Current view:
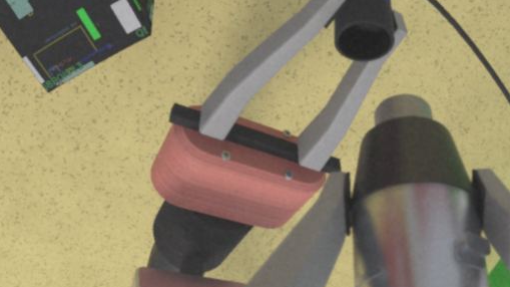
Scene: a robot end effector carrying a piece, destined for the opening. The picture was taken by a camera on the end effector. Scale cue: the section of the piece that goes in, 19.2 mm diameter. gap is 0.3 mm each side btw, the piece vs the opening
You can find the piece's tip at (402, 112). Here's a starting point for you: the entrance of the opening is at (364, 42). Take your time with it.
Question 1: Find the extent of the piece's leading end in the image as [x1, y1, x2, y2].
[375, 93, 429, 129]

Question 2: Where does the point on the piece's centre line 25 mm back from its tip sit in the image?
(409, 175)

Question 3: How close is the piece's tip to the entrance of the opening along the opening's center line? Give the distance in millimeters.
35 mm

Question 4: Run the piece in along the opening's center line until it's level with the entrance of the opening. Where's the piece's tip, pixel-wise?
(395, 38)

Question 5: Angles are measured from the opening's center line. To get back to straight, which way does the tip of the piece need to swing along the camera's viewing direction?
Toward the camera

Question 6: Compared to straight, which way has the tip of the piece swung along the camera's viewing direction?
Away from the camera

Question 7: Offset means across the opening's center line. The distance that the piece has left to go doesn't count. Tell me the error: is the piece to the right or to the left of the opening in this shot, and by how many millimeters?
To the right, 12 millimeters

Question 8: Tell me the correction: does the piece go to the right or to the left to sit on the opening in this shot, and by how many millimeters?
To the left, 12 millimeters

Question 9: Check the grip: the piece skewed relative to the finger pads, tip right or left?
left

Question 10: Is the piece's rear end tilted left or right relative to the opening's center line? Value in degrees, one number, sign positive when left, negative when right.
-1.2
